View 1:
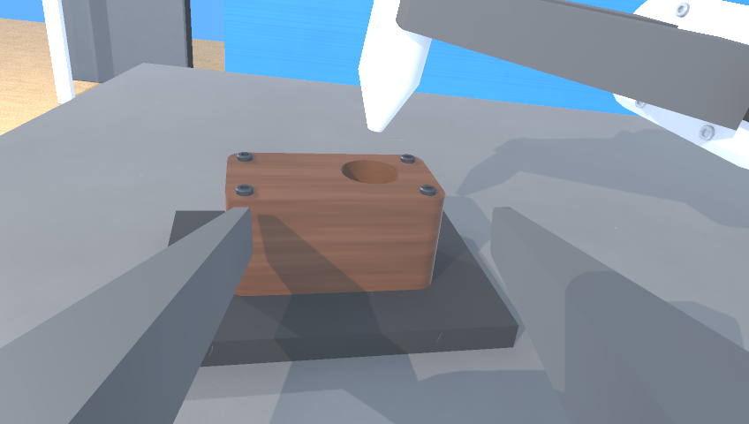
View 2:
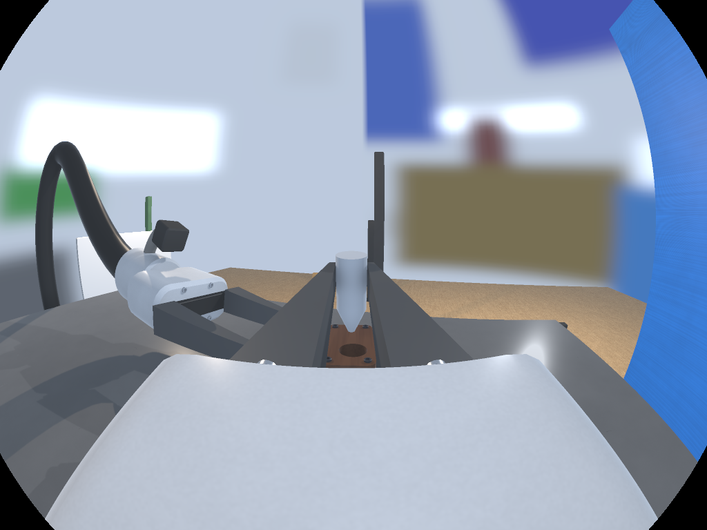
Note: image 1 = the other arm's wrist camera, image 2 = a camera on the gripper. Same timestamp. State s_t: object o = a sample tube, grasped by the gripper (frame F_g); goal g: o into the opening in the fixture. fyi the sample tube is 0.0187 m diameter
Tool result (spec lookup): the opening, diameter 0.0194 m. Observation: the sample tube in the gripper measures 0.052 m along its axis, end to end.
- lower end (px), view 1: (375, 129)
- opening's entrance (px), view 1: (370, 171)
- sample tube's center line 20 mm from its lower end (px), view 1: (391, 65)
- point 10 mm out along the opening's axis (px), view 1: (373, 142)
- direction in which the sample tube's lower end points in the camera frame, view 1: [-0.24, 0.88, 0.41]
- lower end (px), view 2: (351, 330)
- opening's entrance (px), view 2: (353, 350)
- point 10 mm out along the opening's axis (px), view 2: (353, 337)
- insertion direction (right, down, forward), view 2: [-0.01, 0.99, 0.14]
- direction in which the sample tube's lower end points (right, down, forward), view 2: [0.00, 0.96, 0.29]
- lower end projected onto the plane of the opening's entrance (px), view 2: (351, 349)
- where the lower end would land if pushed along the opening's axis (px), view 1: (370, 172)

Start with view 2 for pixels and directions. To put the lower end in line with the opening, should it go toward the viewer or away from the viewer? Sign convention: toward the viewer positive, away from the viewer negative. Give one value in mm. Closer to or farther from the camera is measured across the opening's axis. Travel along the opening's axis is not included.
+0.3

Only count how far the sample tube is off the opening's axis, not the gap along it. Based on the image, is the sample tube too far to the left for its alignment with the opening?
Yes

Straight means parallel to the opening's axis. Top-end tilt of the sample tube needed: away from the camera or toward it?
The top end needs tilting 8.7° away from the camera.

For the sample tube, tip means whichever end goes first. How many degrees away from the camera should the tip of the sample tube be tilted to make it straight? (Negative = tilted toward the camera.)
-8.7°

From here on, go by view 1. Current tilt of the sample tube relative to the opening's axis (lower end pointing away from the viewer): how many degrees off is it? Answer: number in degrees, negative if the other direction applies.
-1.9

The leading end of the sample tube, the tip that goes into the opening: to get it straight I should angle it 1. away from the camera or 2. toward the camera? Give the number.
1

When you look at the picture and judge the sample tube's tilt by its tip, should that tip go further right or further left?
The tip should go further right.

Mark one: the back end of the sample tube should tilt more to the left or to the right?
left
